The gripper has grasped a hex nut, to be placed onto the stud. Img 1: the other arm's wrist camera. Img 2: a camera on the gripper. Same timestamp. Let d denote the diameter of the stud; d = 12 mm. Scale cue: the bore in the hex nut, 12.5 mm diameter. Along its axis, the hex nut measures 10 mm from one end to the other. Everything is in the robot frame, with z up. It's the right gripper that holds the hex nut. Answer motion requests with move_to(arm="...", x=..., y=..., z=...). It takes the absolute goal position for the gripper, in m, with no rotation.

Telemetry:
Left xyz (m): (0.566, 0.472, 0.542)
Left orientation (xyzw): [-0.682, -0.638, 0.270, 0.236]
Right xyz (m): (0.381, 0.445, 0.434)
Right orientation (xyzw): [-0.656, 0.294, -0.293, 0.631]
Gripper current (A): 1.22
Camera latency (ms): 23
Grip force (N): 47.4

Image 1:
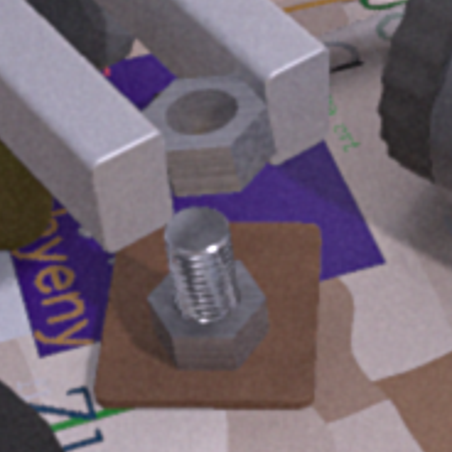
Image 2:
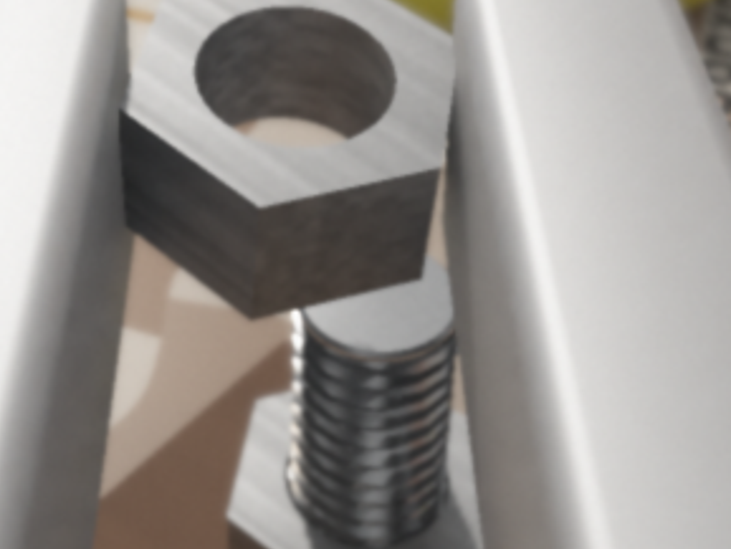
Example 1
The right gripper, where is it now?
(0.381, 0.445, 0.434)

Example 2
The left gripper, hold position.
move_to(arm="left", x=0.566, y=0.472, z=0.542)
